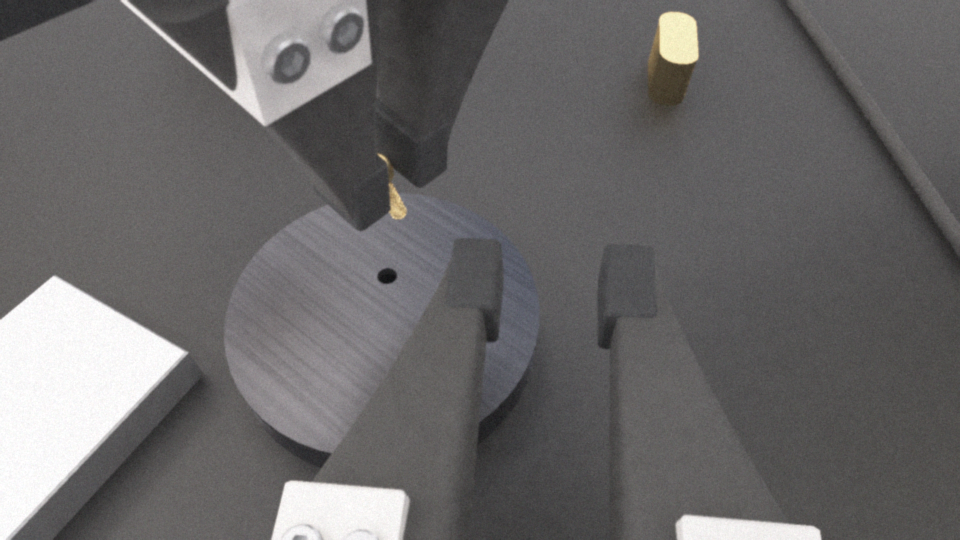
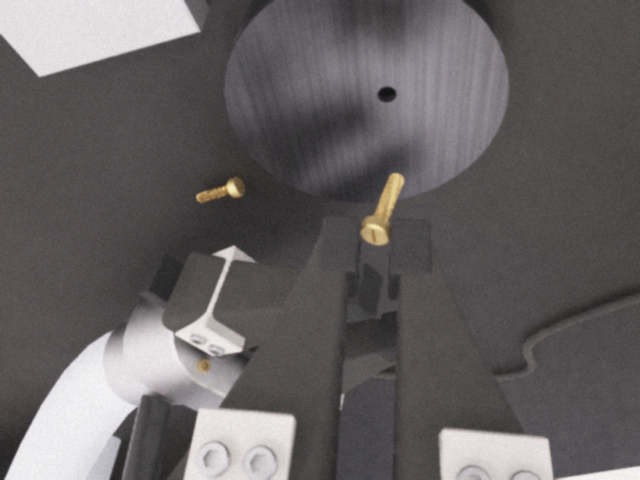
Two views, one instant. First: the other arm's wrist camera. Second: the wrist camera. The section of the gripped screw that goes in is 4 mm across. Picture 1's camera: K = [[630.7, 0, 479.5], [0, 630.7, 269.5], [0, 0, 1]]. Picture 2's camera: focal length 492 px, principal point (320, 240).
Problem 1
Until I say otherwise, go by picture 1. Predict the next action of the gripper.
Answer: Tilt the gripped screw's rear end 13 degrees to the right and 11 degrees away from the viewer, pivoting on its leading end. Move the gripped screw 5.2 mm to the left and 2.6 mm away from the viewer. Then push it straight in.
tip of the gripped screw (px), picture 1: (399, 212)
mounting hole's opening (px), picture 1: (387, 276)
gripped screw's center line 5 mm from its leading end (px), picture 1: (392, 202)
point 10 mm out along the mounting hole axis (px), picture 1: (383, 253)
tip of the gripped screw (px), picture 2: (396, 178)
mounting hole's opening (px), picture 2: (387, 94)
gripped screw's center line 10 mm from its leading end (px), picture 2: (385, 206)
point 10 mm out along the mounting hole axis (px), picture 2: (387, 117)
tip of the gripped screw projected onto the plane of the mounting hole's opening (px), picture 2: (395, 109)
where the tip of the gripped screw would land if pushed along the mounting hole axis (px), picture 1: (407, 280)
